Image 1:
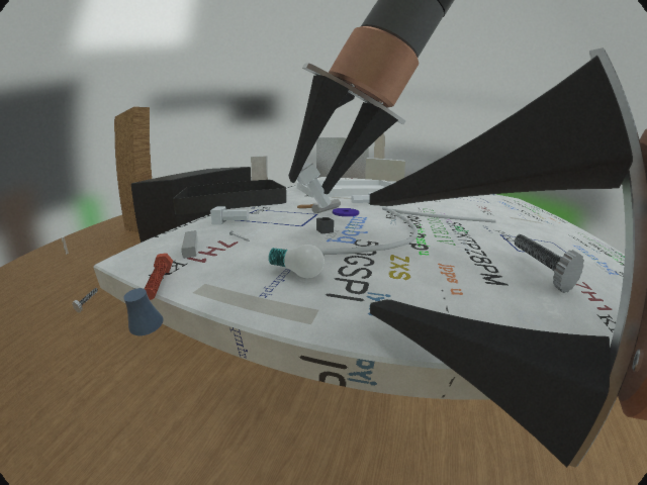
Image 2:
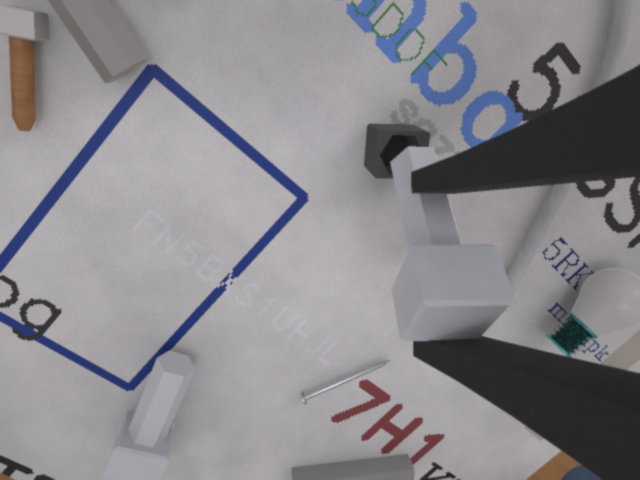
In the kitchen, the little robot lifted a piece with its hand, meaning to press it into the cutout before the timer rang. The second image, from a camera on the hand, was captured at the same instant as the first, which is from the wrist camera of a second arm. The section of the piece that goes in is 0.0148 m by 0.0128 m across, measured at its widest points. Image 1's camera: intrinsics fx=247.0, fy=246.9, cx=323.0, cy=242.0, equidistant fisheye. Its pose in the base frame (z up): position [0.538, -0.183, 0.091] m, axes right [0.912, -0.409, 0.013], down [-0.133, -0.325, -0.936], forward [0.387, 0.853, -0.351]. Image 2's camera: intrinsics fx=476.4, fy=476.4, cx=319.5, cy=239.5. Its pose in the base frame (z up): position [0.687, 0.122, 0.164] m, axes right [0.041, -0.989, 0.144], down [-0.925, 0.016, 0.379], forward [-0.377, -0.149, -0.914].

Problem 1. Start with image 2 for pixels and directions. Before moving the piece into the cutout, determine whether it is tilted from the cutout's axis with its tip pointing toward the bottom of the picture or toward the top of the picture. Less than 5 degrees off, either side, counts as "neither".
up
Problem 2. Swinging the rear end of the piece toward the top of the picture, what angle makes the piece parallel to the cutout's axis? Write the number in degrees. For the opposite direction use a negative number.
33
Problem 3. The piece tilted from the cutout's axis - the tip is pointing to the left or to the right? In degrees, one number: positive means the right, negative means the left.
3
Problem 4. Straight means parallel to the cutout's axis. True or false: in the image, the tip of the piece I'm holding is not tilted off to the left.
True
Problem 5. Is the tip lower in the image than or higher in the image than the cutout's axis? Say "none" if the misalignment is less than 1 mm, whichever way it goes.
higher
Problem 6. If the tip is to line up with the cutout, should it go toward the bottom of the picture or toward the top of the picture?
down
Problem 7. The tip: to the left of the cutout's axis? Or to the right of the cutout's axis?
left
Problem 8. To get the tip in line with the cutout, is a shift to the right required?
yes
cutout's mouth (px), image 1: [325, 219]
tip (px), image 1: [325, 204]
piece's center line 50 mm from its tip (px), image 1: [303, 169]
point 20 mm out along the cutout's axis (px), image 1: [325, 202]
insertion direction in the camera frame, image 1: [-0.01, 0.94, 0.35]
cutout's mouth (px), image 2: [401, 155]
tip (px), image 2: [414, 162]
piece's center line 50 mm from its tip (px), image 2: [453, 318]
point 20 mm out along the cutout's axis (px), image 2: [422, 170]
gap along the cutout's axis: 17.2 mm
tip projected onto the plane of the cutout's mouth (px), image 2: [397, 150]
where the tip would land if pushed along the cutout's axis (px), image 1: [325, 218]
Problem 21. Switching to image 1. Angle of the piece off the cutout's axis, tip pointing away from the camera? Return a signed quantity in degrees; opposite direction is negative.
13
